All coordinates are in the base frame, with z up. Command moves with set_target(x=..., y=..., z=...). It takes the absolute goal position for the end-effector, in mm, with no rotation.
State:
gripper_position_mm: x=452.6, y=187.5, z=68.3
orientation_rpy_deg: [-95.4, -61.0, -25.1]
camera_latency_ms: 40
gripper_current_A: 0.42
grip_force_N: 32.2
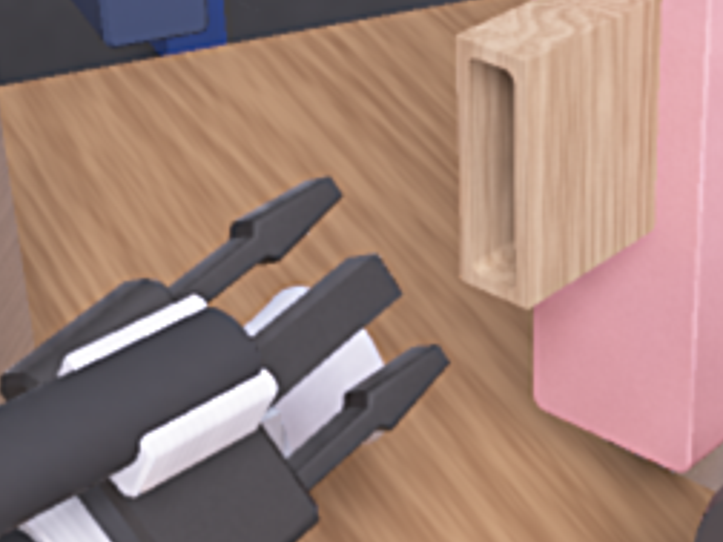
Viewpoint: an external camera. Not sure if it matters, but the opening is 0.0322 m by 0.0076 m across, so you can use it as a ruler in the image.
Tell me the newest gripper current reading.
0.42 A
